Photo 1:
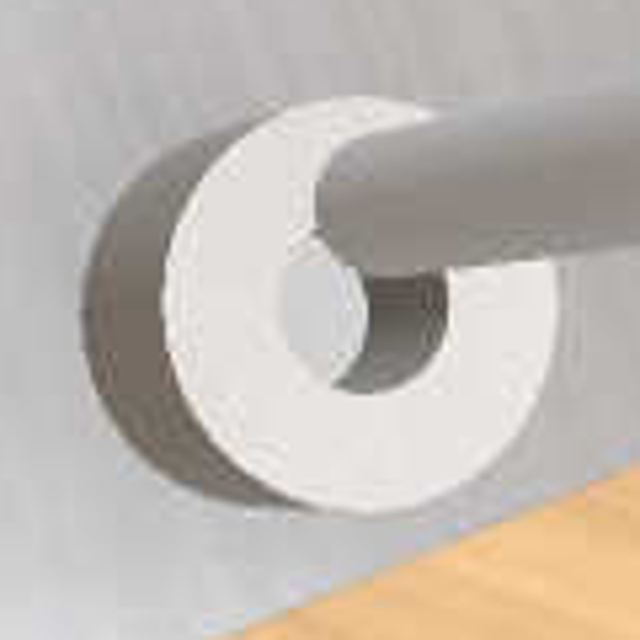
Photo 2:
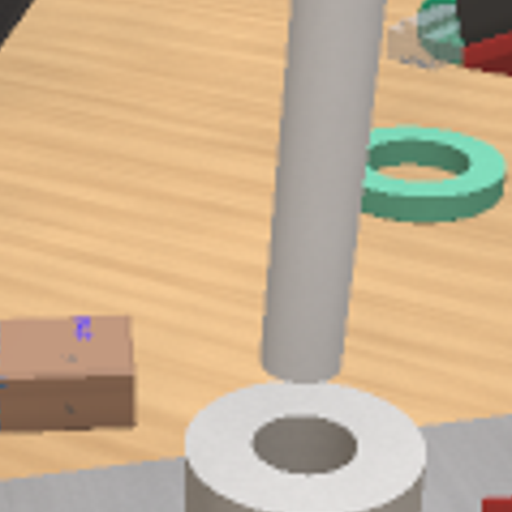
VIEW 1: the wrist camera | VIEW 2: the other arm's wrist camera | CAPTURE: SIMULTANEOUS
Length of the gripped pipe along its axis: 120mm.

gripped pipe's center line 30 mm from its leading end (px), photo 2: [329, 87]
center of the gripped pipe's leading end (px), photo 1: [382, 205]
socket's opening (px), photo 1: [364, 303]
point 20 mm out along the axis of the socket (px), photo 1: [482, 289]
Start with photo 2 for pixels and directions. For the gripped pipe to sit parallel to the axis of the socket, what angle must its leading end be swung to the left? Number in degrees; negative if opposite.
-3
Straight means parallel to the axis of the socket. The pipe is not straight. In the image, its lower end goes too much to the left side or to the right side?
left
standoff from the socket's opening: 7 mm
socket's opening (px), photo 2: [304, 444]
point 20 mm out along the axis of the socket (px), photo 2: [313, 272]
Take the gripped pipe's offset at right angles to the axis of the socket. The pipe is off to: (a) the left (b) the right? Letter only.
a
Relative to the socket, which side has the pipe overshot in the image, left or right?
Left
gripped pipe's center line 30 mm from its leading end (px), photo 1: [603, 166]
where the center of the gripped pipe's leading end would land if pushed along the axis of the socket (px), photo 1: [346, 212]
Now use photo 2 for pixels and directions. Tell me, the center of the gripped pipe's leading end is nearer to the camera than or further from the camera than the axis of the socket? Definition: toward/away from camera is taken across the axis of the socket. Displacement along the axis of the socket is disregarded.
further
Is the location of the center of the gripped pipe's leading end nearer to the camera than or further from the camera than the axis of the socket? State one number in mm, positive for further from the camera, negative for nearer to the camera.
5
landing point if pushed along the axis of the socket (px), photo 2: [298, 414]
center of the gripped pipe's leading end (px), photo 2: [300, 362]
